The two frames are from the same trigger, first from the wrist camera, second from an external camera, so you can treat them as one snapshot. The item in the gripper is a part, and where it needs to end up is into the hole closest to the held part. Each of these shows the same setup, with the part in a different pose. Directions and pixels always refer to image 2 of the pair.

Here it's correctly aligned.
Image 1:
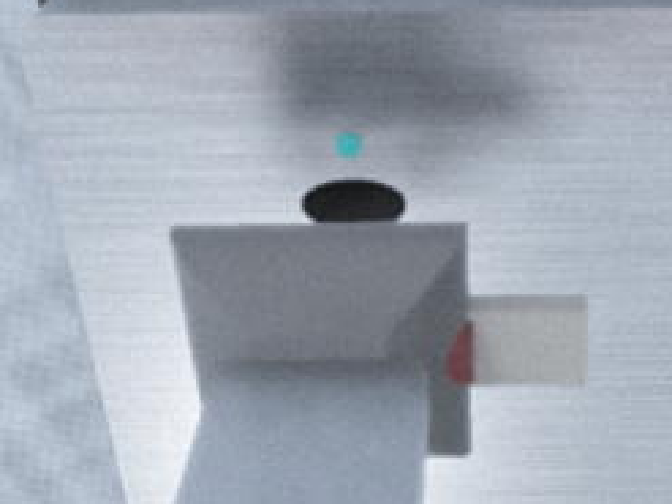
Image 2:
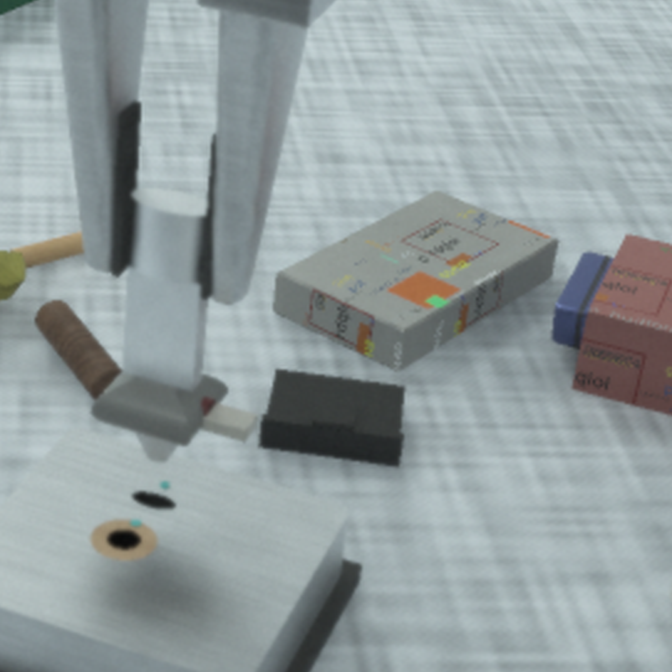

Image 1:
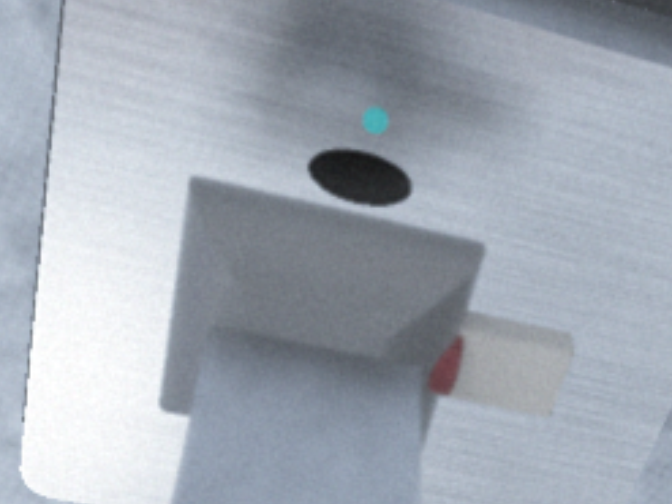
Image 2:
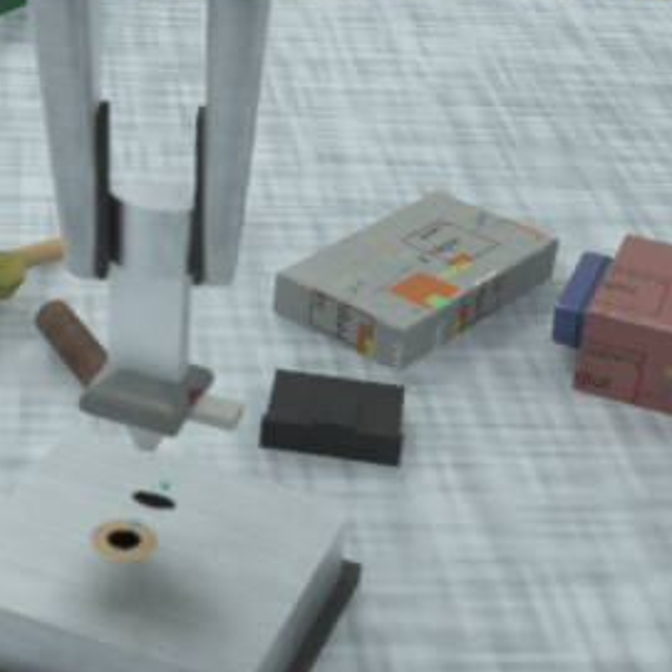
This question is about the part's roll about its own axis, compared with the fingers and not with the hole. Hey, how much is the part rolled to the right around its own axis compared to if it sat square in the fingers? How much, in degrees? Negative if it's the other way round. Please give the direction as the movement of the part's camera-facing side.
-16
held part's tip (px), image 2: (144, 447)

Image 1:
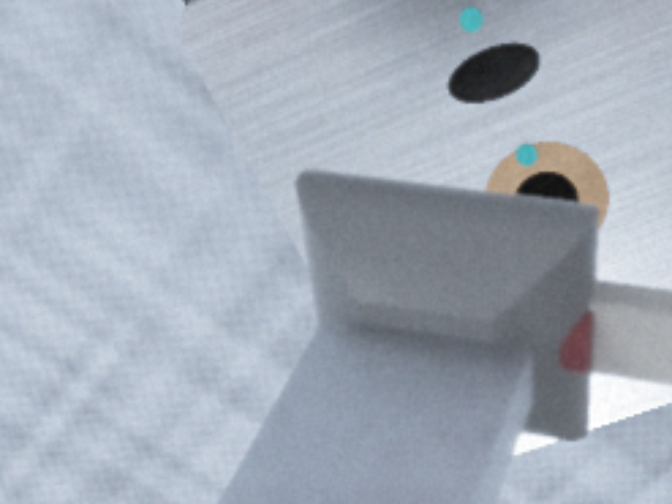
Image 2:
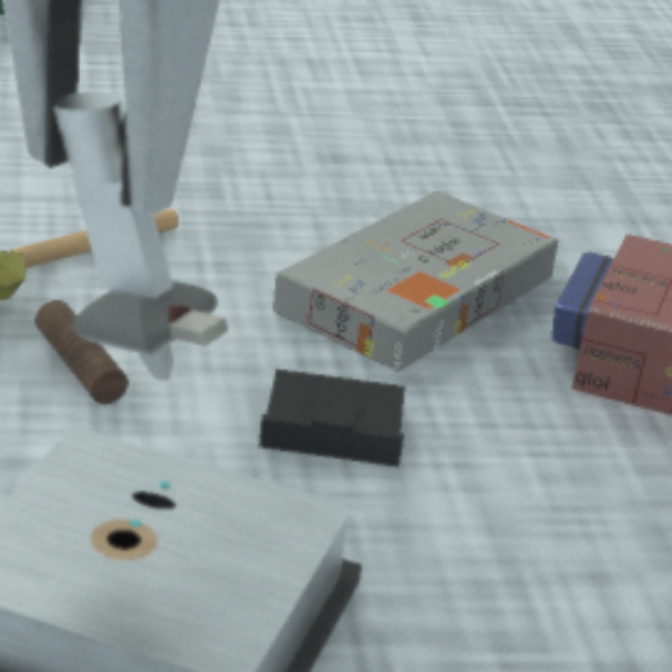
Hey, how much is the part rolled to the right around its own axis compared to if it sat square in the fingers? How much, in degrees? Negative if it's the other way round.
1
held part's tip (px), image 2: (161, 377)

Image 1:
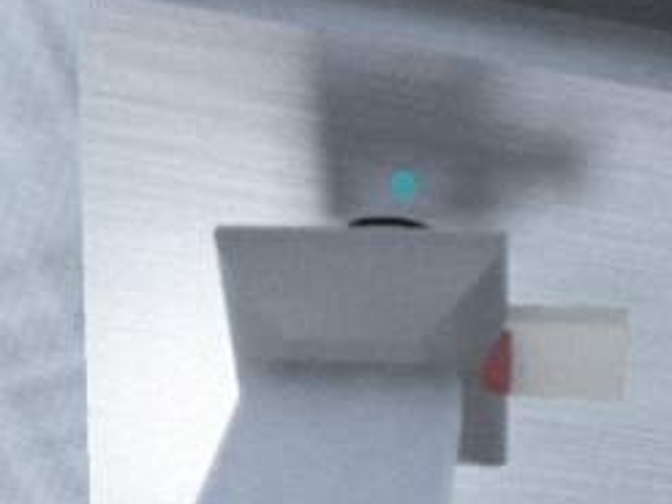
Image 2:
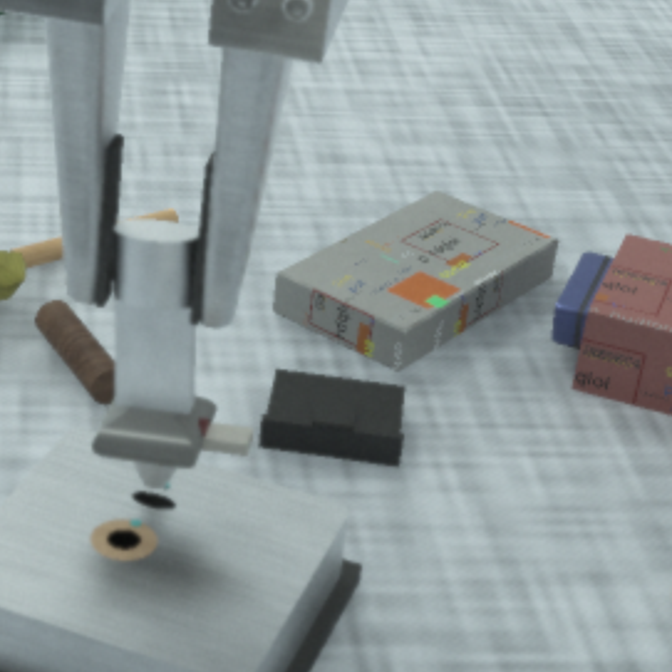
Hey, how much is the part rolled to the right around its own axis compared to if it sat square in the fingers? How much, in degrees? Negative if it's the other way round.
0
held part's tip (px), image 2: (154, 485)
